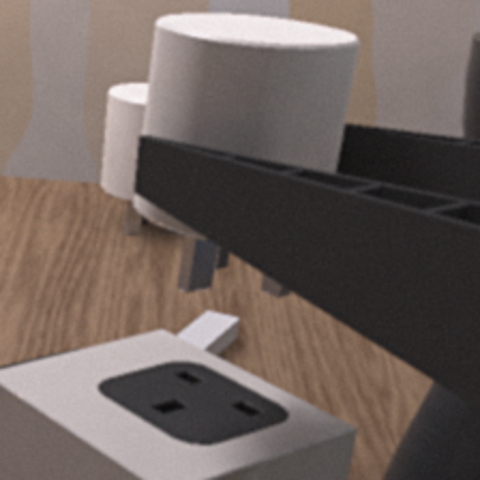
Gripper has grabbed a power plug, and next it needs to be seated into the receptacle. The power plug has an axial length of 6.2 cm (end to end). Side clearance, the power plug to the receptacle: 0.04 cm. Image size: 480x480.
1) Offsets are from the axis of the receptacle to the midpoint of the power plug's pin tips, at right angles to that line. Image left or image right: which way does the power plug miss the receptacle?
Image right
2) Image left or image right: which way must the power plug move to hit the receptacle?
Image left
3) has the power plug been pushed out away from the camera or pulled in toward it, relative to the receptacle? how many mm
pulled in toward the camera, 2 mm
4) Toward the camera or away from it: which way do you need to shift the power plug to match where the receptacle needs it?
Away
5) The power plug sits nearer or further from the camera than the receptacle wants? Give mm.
Nearer, 2 mm.
